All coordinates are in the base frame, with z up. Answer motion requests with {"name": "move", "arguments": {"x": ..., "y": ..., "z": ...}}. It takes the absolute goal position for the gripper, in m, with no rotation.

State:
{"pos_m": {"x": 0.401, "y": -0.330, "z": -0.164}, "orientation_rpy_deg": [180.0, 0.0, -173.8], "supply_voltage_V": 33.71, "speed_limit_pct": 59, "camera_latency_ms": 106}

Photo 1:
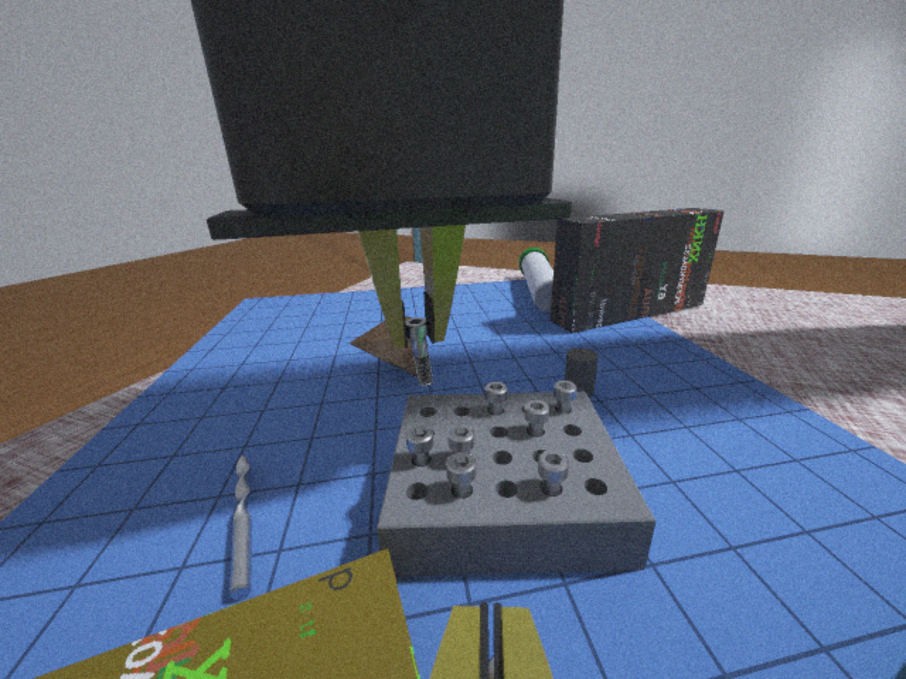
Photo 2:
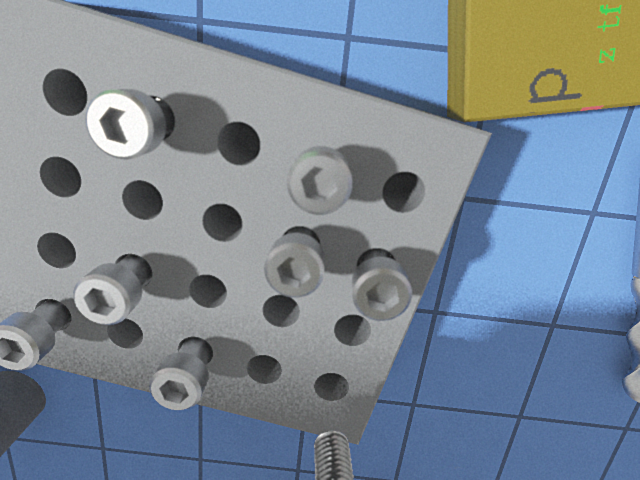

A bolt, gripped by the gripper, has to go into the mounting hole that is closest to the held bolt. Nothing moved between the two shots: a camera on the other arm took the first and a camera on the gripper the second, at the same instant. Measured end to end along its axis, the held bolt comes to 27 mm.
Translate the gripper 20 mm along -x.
{"name": "move", "arguments": {"x": 0.381, "y": -0.330, "z": -0.164}}

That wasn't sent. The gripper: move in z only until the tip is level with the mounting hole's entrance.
{"name": "move", "arguments": {"x": 0.401, "y": -0.330, "z": -0.179}}
